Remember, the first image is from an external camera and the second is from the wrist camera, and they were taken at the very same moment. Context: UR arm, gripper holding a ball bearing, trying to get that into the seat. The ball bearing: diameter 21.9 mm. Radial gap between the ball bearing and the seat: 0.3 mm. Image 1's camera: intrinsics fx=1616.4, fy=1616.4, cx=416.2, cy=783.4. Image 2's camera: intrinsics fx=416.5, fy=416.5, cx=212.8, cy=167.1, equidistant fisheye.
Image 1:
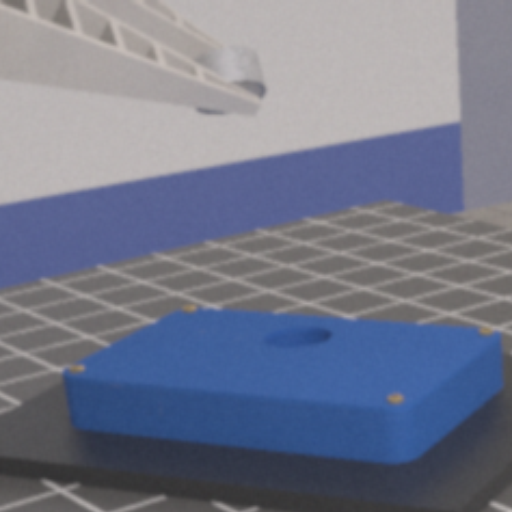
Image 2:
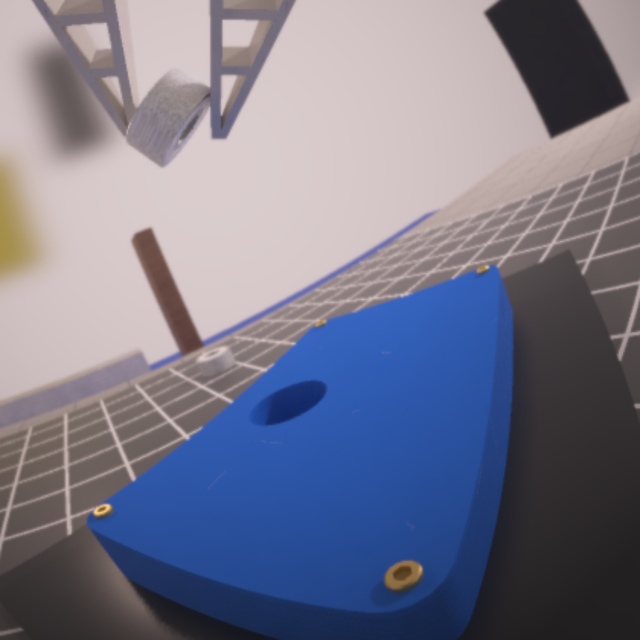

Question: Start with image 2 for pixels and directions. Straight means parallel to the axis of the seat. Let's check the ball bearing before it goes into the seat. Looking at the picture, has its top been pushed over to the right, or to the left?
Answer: Left

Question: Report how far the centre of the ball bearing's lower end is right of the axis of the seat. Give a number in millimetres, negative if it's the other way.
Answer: +5.2

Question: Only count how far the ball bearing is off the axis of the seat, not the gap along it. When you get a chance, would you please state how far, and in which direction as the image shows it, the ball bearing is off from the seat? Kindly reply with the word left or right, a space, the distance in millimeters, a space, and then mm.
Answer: right 5.2 mm

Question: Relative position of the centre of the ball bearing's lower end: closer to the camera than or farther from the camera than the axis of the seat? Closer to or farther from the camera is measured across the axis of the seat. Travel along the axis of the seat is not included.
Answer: closer

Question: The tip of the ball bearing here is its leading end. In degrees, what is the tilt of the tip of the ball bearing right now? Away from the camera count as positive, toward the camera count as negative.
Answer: +5°

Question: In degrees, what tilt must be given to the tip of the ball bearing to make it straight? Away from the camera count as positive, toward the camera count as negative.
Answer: -5°

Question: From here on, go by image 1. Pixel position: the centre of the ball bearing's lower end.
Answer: (230, 97)

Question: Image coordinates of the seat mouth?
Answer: (297, 337)

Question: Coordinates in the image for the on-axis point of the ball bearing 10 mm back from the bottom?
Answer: (221, 64)

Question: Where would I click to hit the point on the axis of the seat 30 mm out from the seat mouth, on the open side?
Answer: (288, 241)

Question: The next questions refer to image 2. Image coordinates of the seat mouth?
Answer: (287, 402)

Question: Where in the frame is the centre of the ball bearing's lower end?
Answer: (188, 129)

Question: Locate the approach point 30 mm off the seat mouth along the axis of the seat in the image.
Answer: (243, 305)

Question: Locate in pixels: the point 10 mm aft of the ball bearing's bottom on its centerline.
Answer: (154, 106)

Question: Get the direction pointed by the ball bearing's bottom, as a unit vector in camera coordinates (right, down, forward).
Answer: [0.82, 0.57, -0.05]

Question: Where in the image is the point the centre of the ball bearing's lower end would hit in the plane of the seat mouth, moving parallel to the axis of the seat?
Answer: (316, 413)

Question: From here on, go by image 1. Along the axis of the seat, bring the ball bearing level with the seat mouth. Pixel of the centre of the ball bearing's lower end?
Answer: (258, 347)

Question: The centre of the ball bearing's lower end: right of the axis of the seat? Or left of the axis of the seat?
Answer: left

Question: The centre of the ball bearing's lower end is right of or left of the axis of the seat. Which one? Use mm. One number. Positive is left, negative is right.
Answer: +12.9
